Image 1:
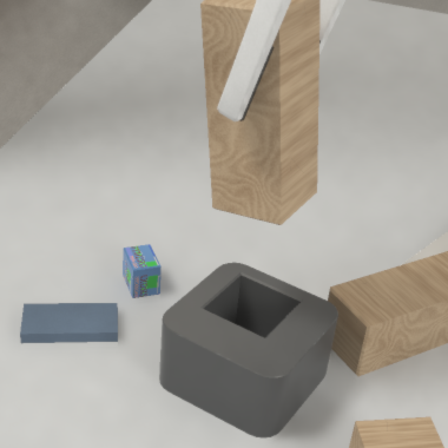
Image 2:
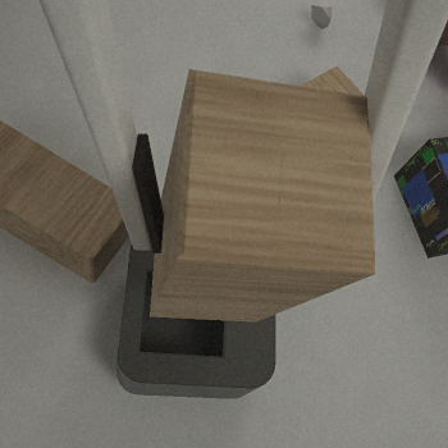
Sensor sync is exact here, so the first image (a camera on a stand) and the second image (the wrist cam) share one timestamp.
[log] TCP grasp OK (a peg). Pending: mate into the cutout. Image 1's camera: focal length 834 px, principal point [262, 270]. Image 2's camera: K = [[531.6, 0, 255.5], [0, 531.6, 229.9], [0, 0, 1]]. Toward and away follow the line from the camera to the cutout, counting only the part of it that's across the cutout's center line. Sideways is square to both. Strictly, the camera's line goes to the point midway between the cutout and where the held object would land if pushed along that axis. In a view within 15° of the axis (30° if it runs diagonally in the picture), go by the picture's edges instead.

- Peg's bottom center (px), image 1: [265, 202]
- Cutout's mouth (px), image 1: [252, 303]
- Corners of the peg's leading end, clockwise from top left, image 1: [216, 209], [252, 180], [314, 194], [280, 225]
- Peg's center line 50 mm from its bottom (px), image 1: [263, 104]
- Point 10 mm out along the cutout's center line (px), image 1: [254, 288]
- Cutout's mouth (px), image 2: [184, 312]
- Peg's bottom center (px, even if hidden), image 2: [206, 267]
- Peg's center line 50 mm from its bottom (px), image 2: [233, 233]
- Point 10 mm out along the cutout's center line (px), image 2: [187, 307]
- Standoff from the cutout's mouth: 64 mm
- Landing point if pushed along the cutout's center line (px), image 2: [184, 313]
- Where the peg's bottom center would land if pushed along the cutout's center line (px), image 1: [252, 303]
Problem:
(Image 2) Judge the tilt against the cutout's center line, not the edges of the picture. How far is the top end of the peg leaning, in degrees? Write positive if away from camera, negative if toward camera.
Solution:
-8°
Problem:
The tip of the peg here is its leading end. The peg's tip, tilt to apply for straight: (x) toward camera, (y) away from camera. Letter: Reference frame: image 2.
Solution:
x
